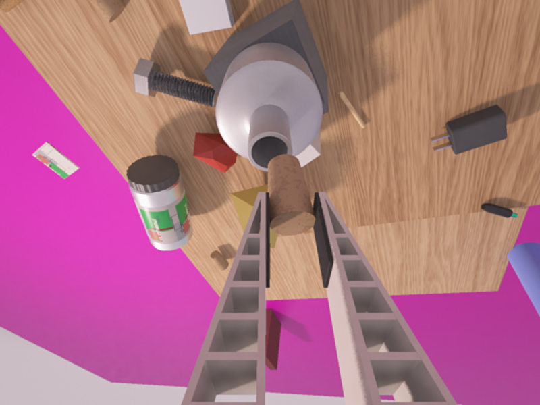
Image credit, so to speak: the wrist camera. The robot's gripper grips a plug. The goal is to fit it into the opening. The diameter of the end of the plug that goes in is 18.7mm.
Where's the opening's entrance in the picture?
(269, 153)
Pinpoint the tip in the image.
(283, 165)
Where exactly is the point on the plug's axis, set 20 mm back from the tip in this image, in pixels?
(288, 197)
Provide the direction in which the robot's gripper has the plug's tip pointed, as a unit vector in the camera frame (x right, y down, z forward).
[-0.08, -0.81, 0.58]
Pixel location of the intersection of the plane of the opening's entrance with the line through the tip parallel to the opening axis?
(283, 156)
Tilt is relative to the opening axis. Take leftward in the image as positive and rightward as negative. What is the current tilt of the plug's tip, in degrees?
3.5°
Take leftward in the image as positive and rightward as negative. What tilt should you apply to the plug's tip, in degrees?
-3.5°
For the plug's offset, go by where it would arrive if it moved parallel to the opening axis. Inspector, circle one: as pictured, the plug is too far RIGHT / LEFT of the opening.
Right
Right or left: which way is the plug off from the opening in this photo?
It's off to the right.
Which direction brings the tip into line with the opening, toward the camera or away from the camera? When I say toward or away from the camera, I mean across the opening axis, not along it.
Toward
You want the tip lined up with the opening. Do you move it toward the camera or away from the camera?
Toward
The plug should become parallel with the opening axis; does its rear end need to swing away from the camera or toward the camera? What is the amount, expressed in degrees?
14.4 degrees toward
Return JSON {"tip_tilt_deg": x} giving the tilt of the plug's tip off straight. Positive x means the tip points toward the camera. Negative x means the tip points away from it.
{"tip_tilt_deg": 14.4}
